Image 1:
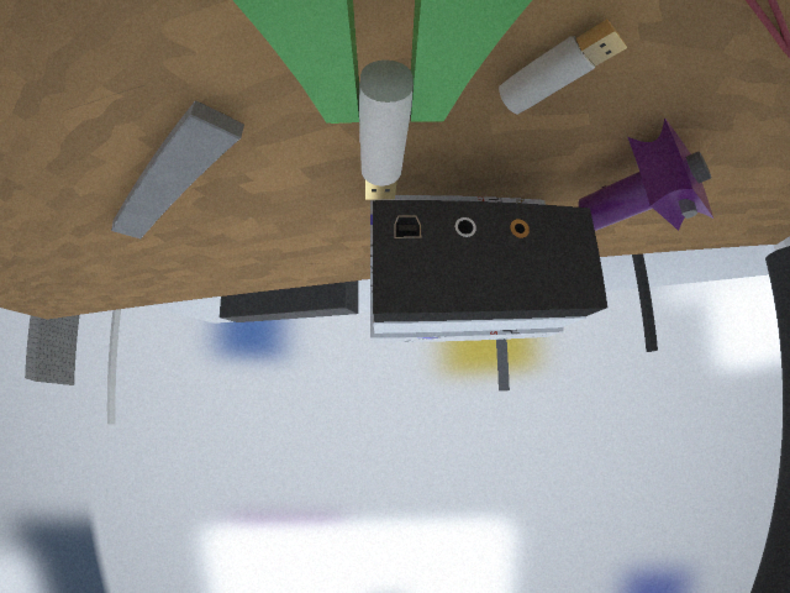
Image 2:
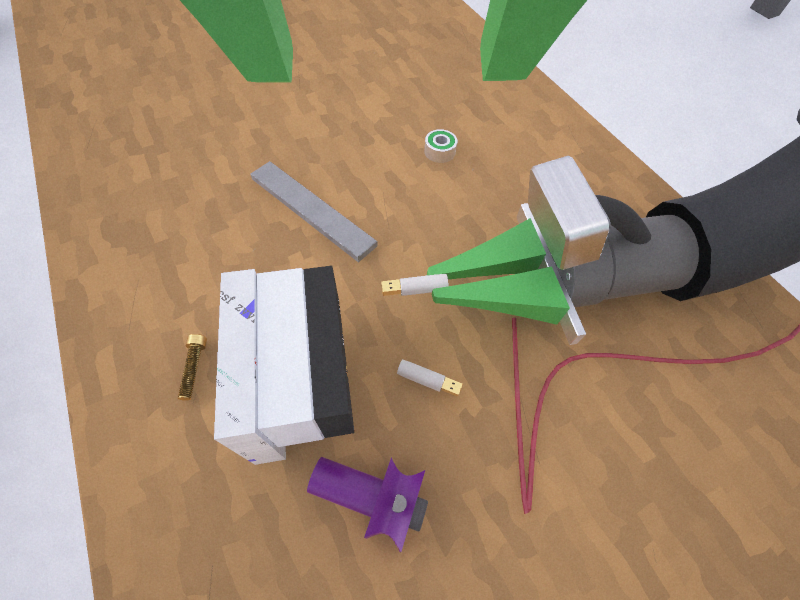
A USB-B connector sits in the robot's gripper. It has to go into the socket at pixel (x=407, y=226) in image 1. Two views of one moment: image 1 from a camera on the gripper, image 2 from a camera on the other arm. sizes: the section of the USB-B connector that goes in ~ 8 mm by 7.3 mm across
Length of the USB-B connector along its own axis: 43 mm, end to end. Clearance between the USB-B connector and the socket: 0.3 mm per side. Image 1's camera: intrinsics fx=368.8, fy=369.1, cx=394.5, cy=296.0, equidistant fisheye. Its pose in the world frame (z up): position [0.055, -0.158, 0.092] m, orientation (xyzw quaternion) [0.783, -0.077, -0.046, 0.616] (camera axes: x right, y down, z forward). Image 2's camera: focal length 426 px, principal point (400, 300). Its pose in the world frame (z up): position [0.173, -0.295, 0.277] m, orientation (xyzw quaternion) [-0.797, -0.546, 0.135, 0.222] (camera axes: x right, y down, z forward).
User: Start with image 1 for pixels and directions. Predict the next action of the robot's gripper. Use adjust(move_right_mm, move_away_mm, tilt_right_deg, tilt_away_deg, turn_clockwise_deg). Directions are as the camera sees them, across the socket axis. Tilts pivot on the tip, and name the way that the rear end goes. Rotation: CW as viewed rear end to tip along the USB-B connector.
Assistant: adjust(9.4, 2.0, -2, 2, 0)
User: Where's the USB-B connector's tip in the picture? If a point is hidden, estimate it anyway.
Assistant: (380, 188)
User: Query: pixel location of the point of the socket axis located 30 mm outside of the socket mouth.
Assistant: (413, 183)
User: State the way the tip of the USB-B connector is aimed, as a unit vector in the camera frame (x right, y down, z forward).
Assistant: [-0.06, 0.21, 0.98]
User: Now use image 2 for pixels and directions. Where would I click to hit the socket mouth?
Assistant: (339, 309)
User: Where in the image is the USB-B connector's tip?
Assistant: (382, 289)
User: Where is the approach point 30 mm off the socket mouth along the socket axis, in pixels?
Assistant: (386, 302)
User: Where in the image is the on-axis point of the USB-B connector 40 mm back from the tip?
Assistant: (442, 282)
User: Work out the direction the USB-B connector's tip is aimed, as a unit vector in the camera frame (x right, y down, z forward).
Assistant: [-0.99, 0.12, -0.06]
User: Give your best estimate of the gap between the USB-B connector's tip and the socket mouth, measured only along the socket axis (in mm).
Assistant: 29.0 mm
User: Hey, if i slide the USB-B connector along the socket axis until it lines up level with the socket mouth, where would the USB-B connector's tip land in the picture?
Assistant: (337, 295)
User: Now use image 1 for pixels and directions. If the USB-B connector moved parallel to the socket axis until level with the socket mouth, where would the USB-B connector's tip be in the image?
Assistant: (380, 230)
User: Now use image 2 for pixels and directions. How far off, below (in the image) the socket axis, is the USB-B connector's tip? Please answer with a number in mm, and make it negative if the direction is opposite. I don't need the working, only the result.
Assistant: -8.8
